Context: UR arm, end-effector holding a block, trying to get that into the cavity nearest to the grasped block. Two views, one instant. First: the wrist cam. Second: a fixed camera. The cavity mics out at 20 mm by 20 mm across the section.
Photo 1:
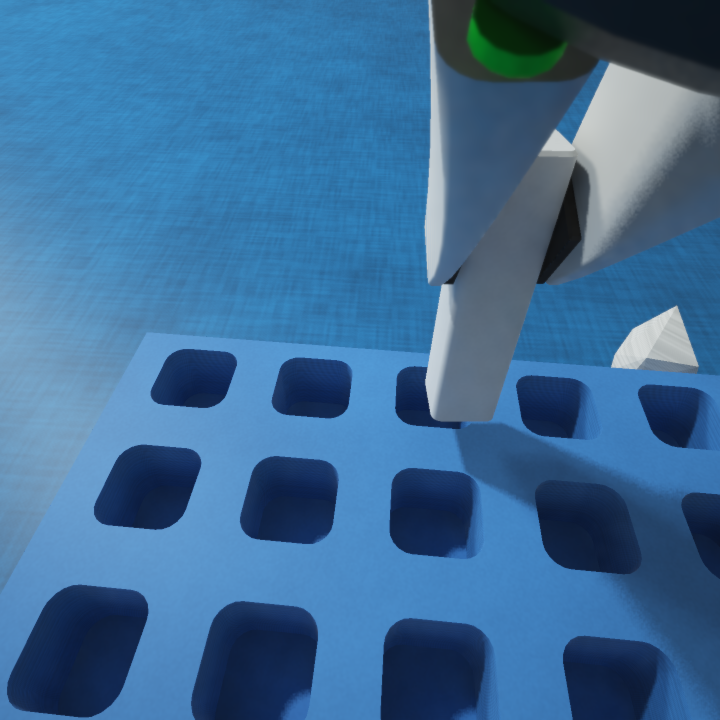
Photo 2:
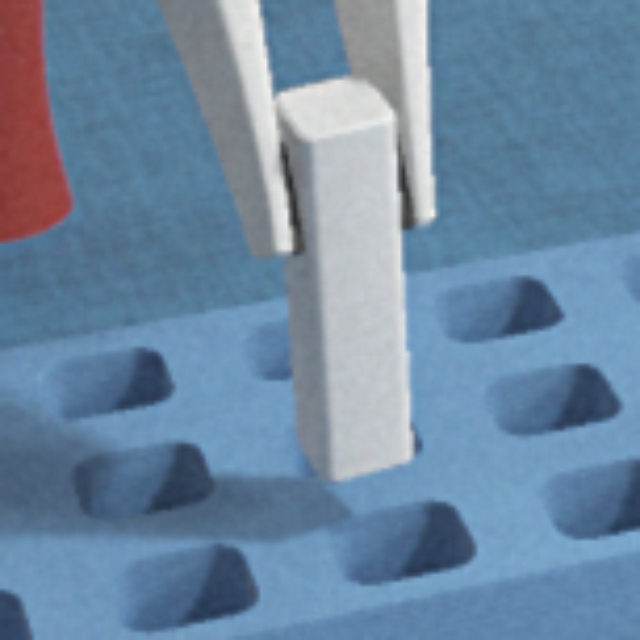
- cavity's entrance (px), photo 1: (434, 395)
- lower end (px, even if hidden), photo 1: (457, 400)
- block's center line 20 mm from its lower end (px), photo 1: (474, 332)
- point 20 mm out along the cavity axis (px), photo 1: (445, 341)
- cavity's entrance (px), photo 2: (401, 542)
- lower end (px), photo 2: (354, 450)
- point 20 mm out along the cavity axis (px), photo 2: (392, 421)
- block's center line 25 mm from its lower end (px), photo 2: (345, 305)
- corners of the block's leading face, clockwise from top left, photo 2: (298, 438), (380, 415), (411, 461), (327, 485)
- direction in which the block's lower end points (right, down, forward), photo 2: [0.00, 0.91, 0.42]
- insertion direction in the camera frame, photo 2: [0.03, 0.94, 0.33]
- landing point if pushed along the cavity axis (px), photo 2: (359, 515)
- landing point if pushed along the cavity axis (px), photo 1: (450, 427)

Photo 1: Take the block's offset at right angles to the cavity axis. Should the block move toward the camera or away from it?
away

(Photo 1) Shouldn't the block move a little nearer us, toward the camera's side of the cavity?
No

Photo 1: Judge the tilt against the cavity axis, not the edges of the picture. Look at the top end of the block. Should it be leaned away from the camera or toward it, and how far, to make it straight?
Toward the camera, 5 degrees

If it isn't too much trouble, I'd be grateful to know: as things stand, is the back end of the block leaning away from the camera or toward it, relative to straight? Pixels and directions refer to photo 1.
Away

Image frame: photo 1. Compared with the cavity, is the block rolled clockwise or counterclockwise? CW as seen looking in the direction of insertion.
counterclockwise

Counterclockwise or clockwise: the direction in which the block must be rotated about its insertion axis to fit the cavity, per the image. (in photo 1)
clockwise
